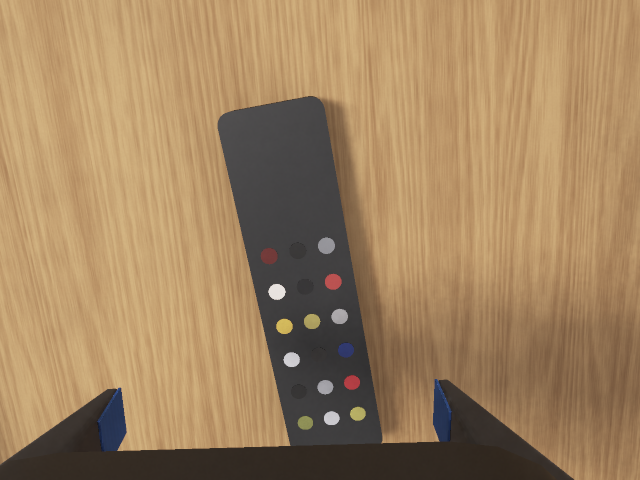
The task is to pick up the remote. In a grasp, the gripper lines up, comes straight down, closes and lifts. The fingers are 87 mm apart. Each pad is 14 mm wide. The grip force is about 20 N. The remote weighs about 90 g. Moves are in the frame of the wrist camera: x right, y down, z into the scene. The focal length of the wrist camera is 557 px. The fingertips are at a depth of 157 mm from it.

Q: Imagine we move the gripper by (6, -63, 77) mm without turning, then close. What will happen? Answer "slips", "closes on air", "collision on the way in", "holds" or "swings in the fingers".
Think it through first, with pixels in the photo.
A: Open fingertips: (202, 203) and (410, 199)
Their height above the table: 7 mm
Way in: clear.
The fingers overlap it by 9 mm from their tips.
Width at the pads: 43 mm
Once gripped, the pads press on it about 5° from head-on.
Weight: about 90 g
Center of mass: (306, 288), 39 mm horizontally from the middle of where it's gripped
The pads can hold that.
Answer: holds

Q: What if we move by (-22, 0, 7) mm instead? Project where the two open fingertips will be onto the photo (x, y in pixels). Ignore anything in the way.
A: (58, 402) and (354, 394)

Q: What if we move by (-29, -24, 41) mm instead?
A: (83, 308) and (328, 301)

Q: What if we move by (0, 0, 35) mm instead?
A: (160, 378) and (412, 371)

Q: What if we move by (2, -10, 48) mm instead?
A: (174, 342) and (412, 336)
